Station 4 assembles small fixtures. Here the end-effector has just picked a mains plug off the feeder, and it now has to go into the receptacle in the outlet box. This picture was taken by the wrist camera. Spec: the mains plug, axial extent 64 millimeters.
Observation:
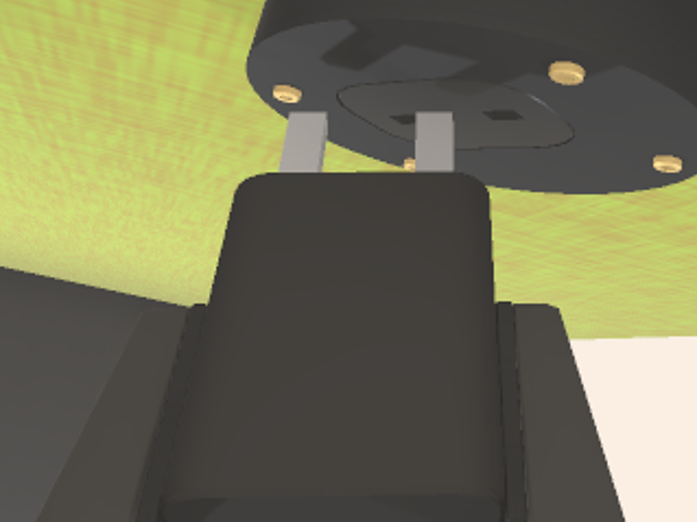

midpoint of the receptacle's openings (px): (453, 117)
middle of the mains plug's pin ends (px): (372, 118)
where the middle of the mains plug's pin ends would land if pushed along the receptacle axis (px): (380, 83)
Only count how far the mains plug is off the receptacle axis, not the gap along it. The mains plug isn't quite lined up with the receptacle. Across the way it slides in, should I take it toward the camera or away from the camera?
away
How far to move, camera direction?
10.2 mm away from the camera.
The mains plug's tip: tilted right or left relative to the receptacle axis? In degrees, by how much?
left, 7°
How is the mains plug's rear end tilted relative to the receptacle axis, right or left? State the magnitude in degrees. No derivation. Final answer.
right, 7°
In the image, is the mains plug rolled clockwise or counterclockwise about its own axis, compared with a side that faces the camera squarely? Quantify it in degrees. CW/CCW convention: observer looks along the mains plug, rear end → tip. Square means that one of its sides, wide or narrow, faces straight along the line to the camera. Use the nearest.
counterclockwise, 7°
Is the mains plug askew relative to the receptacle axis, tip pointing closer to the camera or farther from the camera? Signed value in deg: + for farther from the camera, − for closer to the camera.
25
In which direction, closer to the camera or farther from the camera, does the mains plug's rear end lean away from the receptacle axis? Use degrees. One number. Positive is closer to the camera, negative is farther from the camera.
25
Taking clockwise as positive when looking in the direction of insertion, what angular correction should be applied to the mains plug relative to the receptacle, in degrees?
-32°
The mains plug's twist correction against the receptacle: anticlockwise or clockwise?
The twist correction is anticlockwise.
